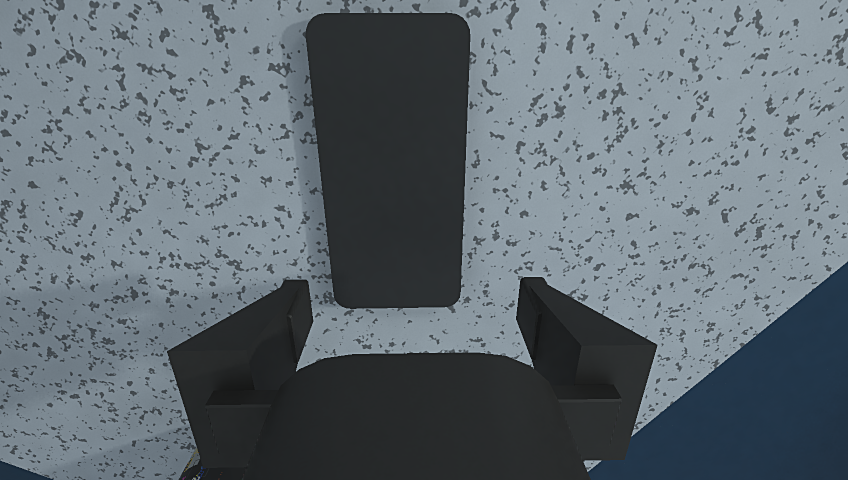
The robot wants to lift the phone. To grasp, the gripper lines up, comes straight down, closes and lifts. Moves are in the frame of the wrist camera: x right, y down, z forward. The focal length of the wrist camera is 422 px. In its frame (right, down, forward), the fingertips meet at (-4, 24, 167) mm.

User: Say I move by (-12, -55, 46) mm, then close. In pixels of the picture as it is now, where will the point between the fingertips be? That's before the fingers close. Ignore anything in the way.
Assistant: (393, 179)

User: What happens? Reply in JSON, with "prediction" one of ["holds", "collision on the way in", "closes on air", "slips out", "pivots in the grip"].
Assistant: {"prediction": "holds"}
